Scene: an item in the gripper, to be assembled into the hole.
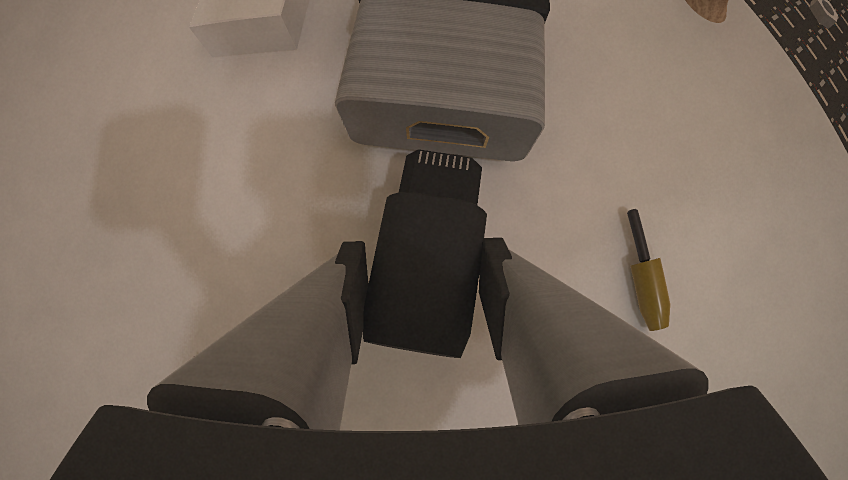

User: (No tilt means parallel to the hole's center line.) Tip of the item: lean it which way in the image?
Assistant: Left
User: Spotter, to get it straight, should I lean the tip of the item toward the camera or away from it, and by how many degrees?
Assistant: Toward the camera, 8°
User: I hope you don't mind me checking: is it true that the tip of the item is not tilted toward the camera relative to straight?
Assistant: Yes
